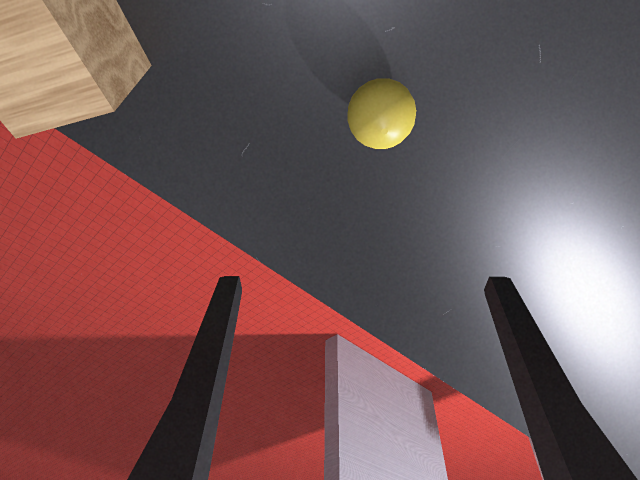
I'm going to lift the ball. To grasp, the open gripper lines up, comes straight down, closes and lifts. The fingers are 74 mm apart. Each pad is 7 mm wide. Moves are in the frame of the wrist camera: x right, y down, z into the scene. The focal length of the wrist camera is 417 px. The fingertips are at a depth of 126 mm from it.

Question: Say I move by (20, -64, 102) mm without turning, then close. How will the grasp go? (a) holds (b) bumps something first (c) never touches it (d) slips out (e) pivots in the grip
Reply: d

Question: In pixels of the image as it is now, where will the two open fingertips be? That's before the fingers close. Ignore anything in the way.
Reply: (312, 147) and (447, 146)
